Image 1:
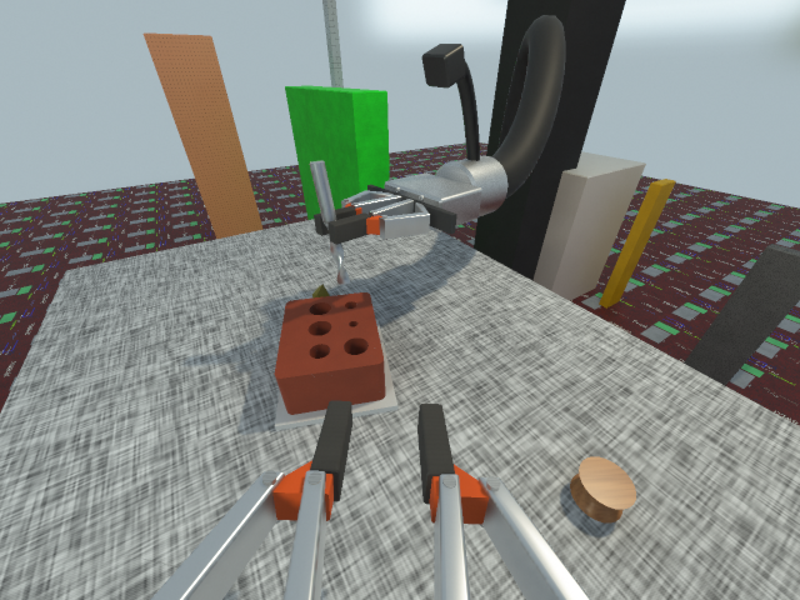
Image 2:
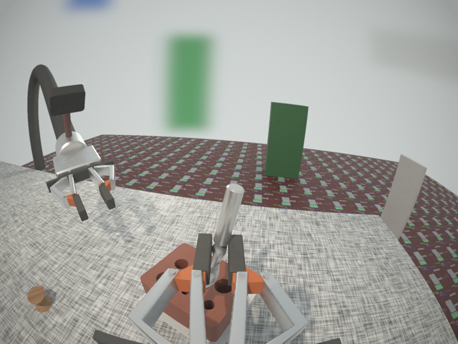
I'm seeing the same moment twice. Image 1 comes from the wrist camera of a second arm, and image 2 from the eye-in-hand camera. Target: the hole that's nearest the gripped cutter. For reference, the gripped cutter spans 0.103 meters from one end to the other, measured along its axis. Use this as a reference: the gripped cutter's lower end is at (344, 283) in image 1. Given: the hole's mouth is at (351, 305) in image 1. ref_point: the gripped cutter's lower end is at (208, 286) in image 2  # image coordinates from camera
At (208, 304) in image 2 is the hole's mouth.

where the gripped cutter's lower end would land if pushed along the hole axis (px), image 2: (208, 301)
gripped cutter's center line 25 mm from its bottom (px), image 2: (213, 269)
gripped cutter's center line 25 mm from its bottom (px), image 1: (338, 257)
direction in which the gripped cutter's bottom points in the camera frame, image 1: [0.12, 0.88, 0.46]

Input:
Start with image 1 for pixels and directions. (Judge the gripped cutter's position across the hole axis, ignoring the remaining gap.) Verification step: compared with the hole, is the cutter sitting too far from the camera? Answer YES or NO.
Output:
NO

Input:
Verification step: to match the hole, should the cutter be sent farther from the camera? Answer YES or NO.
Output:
YES
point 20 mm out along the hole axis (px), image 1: (348, 287)
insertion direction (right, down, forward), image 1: [0.01, 0.82, 0.58]
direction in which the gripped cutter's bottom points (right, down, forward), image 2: [-0.22, 0.91, 0.35]
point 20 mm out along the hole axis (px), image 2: (208, 294)

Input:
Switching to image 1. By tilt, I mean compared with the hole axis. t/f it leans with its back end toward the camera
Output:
false

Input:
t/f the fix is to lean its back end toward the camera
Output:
true
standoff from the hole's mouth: 26.9 mm

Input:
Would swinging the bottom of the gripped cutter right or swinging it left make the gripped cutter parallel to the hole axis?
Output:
left

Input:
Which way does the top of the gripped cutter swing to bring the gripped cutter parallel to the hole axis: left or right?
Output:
right
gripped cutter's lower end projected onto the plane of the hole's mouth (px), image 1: (347, 307)
